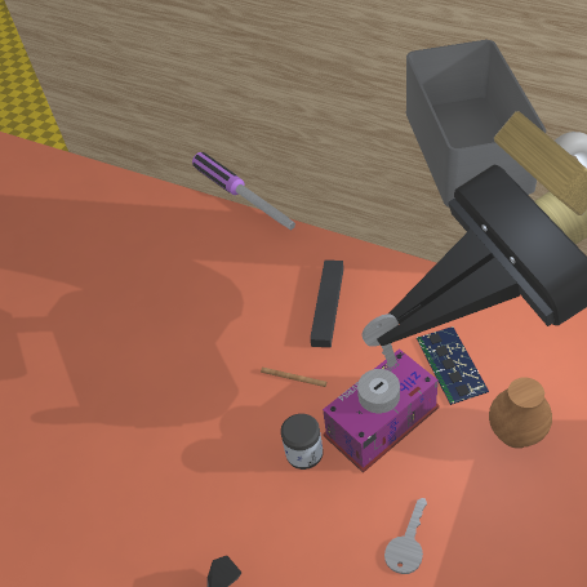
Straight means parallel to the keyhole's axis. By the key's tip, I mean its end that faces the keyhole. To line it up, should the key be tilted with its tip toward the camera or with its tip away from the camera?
Tilt it 4° with its tip toward the camera.
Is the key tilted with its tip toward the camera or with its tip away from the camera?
It's tilted 4° with its tip away from the camera.
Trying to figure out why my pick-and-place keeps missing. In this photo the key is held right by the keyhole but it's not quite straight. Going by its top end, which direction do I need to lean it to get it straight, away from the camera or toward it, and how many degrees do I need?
Away from the camera, 4°
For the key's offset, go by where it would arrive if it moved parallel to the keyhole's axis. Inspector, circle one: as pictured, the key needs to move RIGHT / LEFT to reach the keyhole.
Left
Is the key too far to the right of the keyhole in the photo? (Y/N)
Y
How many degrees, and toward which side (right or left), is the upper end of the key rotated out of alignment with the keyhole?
10° to the left
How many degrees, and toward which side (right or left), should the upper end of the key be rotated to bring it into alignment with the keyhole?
10° to the right
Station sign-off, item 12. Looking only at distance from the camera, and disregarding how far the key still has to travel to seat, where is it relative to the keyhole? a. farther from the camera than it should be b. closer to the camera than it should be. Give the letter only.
a
